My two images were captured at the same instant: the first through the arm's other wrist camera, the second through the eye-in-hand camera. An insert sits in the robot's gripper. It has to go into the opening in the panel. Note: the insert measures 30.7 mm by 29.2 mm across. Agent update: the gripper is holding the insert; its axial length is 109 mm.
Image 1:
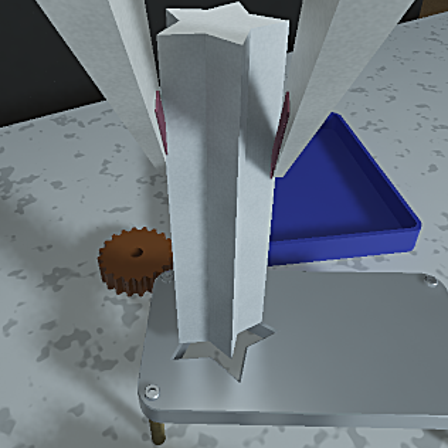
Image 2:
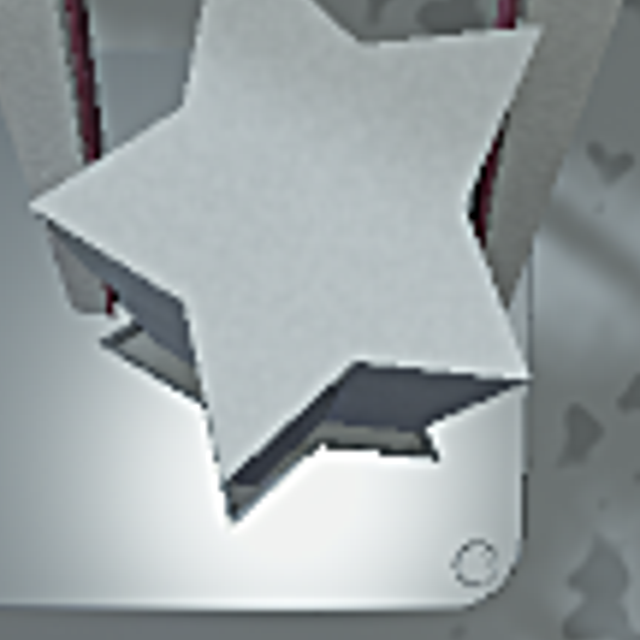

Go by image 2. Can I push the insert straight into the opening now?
Yes. It's lined up and straight, so slide it straight in.
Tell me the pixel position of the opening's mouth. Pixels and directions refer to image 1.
[220, 329]
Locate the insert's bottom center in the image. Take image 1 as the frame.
[217, 320]
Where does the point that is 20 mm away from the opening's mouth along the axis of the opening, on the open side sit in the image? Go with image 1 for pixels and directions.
[220, 293]
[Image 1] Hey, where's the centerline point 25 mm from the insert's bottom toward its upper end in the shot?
[217, 273]
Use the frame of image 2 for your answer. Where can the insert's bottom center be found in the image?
[299, 343]
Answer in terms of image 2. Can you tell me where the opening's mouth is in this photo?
[288, 343]
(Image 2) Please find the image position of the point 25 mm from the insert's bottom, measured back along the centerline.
[300, 325]
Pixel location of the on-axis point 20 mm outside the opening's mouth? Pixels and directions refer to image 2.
[288, 330]
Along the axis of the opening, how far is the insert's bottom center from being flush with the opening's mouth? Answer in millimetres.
4.7 mm
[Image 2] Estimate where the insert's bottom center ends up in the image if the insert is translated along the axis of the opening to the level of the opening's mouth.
[299, 346]
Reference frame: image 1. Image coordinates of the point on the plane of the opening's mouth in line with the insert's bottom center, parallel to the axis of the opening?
[217, 328]
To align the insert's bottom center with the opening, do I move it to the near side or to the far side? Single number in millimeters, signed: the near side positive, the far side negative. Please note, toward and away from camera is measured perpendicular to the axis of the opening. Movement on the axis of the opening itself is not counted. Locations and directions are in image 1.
0.3
